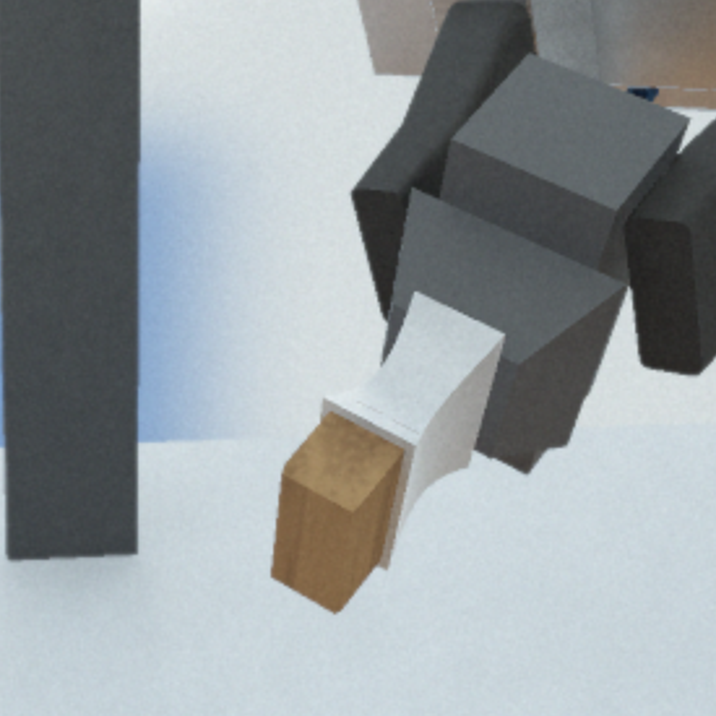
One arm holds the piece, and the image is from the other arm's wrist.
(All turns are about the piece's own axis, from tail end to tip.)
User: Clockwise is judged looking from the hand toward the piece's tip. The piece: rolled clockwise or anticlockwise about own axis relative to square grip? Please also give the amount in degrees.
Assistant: 22° anticlockwise

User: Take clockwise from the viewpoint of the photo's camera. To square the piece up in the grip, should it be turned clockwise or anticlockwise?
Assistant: anticlockwise

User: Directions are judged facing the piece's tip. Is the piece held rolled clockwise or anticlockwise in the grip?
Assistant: clockwise
